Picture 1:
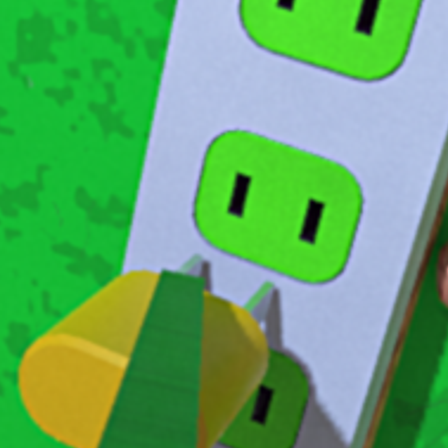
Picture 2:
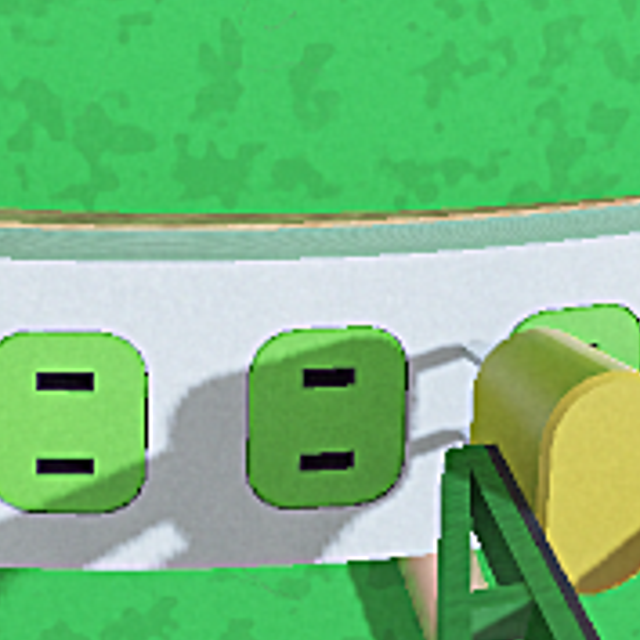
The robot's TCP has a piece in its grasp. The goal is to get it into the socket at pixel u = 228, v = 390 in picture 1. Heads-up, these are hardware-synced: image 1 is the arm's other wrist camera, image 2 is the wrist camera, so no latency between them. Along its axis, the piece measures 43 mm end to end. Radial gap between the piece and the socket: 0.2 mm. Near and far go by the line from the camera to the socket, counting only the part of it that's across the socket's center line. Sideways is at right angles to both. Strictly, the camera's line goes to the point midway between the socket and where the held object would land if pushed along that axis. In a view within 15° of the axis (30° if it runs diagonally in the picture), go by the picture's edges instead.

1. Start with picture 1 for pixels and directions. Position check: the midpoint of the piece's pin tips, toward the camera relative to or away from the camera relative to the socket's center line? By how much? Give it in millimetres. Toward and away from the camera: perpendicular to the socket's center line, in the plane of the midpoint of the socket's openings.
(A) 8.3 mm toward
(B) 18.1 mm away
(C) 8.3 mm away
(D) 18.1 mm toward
D
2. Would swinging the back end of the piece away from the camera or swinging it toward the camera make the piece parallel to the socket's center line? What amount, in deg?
away, 1°
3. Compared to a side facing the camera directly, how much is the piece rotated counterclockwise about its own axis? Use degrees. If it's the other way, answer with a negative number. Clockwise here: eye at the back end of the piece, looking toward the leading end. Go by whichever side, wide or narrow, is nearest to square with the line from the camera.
27
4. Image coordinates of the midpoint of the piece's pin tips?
(231, 284)
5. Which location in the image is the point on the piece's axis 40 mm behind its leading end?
(119, 399)
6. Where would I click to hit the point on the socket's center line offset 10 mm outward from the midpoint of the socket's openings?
(206, 420)
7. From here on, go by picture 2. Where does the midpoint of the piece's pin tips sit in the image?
(481, 389)
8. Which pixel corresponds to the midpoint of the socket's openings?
(327, 420)
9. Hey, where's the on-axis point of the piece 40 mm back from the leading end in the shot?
(596, 479)
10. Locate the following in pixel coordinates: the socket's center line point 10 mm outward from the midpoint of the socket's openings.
(341, 442)
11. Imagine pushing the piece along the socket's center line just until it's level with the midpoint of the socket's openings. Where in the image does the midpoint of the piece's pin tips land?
(476, 385)
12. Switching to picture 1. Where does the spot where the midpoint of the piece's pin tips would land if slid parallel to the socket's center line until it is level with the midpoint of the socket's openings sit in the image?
(236, 279)
